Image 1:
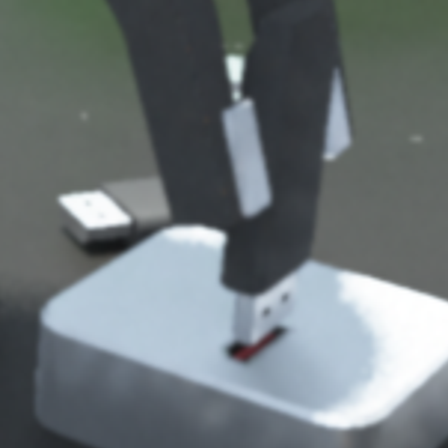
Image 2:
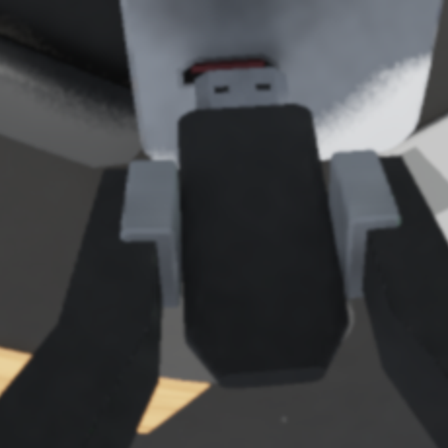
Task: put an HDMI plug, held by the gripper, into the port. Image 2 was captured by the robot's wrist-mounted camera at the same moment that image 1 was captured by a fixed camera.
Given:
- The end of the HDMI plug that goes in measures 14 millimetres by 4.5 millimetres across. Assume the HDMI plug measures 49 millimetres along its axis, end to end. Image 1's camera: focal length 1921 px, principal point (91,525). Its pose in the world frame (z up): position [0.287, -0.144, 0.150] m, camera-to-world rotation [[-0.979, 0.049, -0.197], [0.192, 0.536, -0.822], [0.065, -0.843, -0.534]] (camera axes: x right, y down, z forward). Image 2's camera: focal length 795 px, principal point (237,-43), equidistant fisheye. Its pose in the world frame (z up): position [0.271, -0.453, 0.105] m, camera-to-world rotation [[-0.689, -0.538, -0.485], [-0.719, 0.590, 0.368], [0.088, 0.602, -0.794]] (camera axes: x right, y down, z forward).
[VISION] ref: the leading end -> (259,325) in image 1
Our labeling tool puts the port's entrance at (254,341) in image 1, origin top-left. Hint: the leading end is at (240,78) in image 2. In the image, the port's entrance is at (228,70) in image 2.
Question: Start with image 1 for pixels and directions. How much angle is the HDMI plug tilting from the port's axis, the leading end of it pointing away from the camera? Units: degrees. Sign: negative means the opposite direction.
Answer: 0.8
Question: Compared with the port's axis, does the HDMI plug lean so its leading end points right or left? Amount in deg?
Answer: right, 0.4 deg
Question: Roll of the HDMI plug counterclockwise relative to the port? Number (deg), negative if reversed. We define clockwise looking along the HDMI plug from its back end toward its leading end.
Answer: 0.0
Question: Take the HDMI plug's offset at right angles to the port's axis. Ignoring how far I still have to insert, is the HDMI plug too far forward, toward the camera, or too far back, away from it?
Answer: It's too far back.
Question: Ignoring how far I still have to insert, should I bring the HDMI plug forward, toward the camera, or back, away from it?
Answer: I should bring it forward.
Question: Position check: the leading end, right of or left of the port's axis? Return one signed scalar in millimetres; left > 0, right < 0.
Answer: -1
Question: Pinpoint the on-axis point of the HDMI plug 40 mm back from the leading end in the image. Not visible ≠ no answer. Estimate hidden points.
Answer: (289,72)
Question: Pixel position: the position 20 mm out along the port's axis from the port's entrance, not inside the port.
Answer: (269,219)
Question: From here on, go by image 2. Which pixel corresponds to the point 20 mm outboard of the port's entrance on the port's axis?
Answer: (240,173)
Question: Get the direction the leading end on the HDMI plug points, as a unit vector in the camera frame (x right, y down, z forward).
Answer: [-0.07, -0.60, 0.79]
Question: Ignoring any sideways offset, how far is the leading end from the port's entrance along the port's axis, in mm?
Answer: 2 mm
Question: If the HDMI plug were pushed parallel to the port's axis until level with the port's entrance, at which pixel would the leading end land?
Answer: (239,69)
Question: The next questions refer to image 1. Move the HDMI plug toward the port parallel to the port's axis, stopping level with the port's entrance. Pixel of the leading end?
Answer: (258,337)
